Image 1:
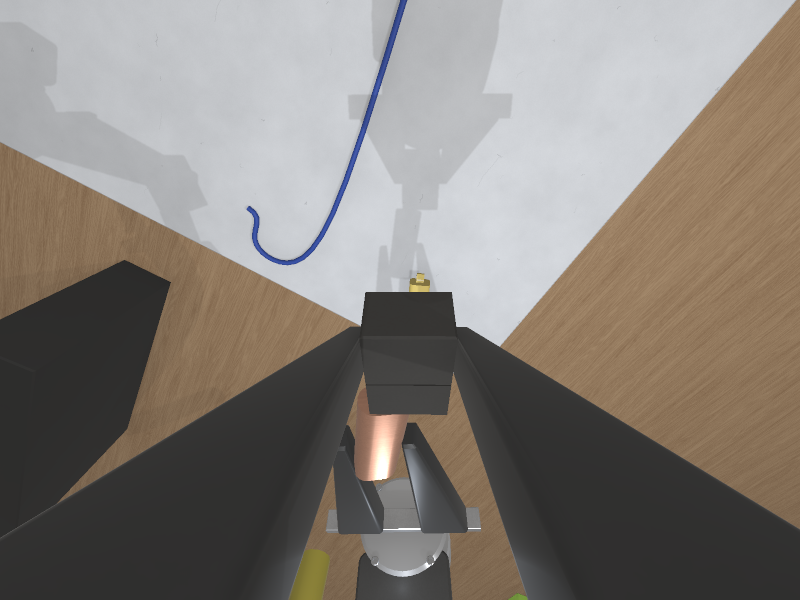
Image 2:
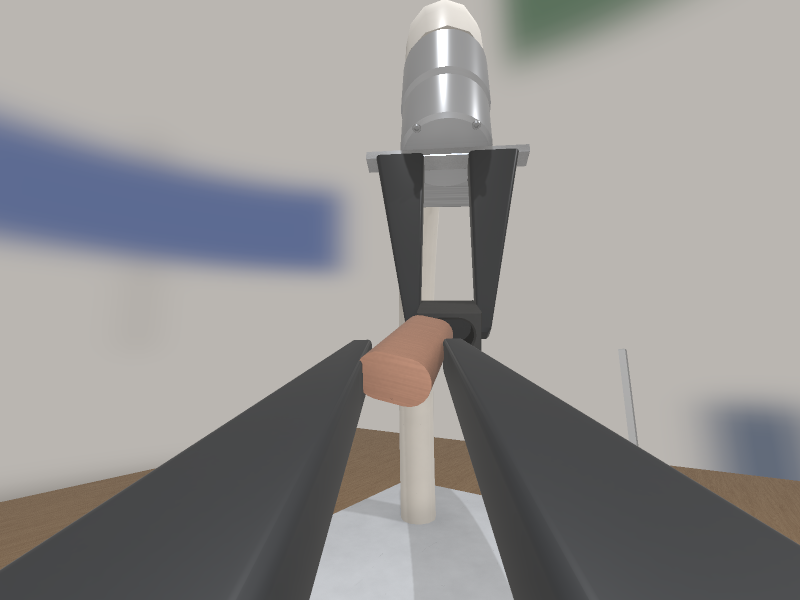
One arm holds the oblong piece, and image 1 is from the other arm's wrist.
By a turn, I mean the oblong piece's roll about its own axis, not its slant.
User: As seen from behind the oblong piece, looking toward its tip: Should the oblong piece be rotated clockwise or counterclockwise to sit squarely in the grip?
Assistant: counterclockwise
